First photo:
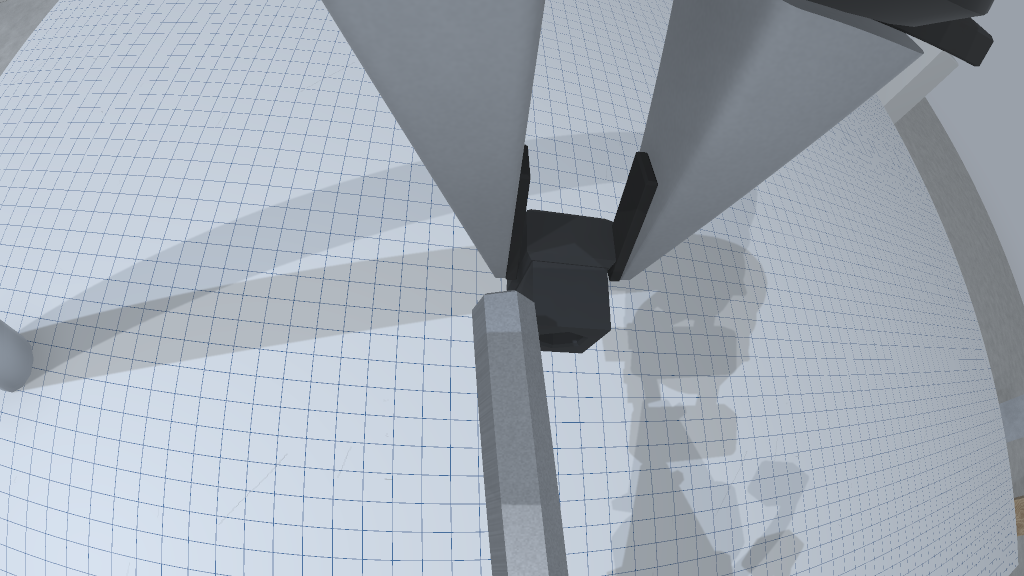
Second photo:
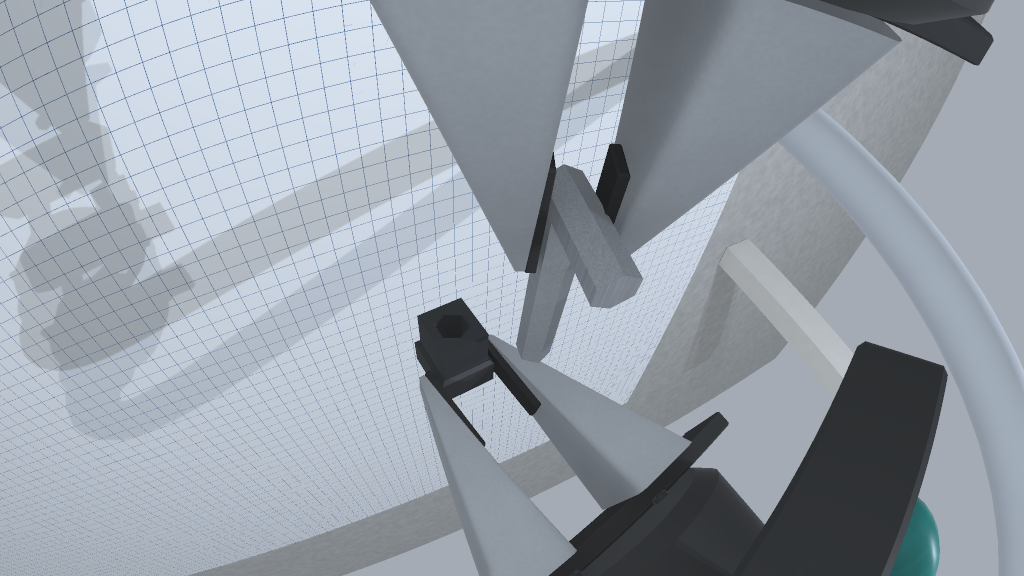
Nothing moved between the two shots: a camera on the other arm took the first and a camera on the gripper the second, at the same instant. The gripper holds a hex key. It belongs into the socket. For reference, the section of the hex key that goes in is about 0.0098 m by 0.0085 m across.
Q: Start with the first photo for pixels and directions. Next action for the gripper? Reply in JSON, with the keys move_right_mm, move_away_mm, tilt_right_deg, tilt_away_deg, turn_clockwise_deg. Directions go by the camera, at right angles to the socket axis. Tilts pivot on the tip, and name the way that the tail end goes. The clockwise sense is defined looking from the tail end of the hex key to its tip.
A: {"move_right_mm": 10.0, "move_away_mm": 22.7, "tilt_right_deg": -6, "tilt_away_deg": 7, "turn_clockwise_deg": -14}
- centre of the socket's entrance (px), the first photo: (560, 340)
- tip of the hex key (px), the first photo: (502, 303)
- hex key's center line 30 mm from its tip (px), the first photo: (522, 499)
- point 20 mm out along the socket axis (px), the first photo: (561, 441)
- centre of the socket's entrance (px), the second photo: (452, 325)
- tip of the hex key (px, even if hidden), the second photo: (532, 349)
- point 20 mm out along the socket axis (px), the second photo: (450, 277)
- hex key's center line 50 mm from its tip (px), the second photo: (561, 235)
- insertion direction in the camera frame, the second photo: [-0.06, 0.69, 0.72]
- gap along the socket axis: 0.8 mm
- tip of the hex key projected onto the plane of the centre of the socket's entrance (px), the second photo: (532, 350)
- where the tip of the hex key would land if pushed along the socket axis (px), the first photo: (502, 298)

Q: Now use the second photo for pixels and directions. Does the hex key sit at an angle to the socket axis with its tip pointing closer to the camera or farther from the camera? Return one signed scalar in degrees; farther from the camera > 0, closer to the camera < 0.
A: +10

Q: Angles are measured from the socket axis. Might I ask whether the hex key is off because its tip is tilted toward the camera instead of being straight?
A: No

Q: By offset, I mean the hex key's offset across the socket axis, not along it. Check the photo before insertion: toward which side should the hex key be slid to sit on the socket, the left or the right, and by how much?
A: The left, 23.5 mm

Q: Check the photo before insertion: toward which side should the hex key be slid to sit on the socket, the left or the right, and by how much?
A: The left, 23.5 mm
